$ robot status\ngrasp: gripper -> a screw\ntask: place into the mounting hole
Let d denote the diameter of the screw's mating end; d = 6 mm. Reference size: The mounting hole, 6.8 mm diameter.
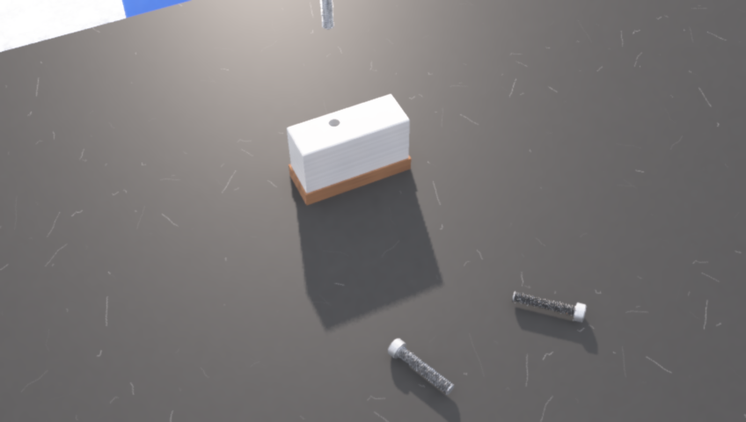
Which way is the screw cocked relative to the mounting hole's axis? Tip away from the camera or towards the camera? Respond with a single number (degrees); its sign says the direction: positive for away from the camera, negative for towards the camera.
0
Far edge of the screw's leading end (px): (327, 22)
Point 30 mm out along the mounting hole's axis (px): (331, 82)
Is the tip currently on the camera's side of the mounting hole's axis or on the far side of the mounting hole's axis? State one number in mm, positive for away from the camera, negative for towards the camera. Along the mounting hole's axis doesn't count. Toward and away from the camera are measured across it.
0
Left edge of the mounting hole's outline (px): (328, 123)
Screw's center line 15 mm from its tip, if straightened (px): (326, 1)
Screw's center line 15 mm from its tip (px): (326, 1)
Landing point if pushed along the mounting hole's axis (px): (333, 122)
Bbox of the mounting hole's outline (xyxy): [328, 118, 340, 127]
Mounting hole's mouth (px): (334, 122)
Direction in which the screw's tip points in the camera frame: [0.01, 0.64, 0.77]
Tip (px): (328, 25)
